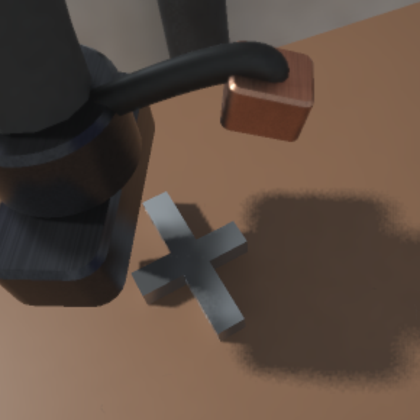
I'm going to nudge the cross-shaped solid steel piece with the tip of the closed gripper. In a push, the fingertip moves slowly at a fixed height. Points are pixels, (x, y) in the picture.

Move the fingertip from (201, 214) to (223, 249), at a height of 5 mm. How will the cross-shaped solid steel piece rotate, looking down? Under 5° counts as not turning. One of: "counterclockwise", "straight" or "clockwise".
clockwise
